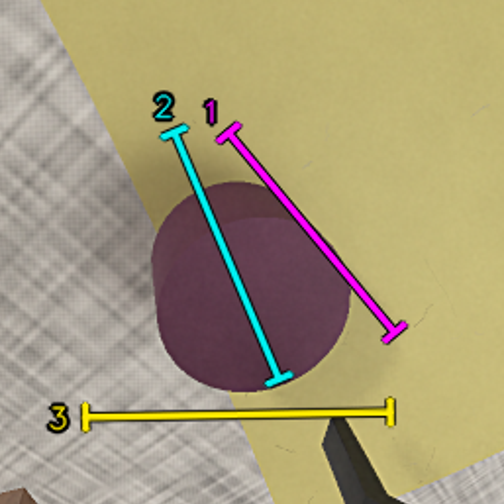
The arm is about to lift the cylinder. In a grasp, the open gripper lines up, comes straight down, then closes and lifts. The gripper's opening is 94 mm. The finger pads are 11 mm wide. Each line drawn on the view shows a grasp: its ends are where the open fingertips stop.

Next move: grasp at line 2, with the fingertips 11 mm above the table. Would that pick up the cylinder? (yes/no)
yes
